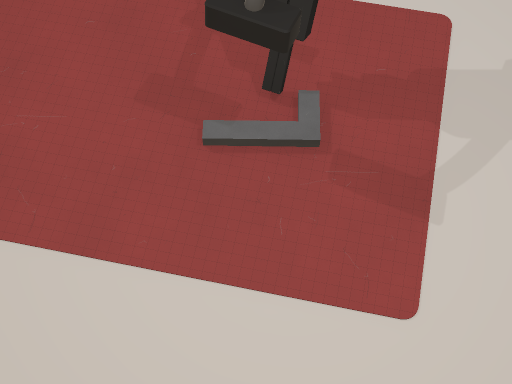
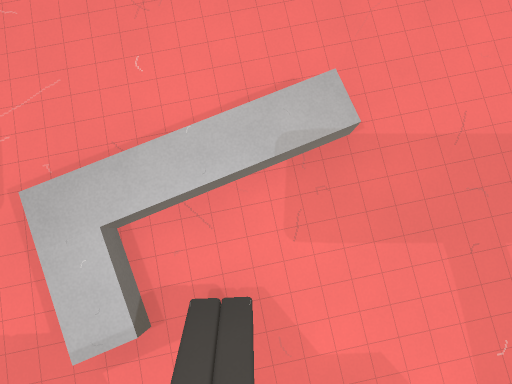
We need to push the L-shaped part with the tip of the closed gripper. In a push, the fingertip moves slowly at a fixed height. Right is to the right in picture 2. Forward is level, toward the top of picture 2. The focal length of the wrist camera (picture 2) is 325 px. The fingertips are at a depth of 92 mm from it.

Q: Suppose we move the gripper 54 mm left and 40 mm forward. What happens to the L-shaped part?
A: It slides, and turns clockwise by about 35° (seen from above).
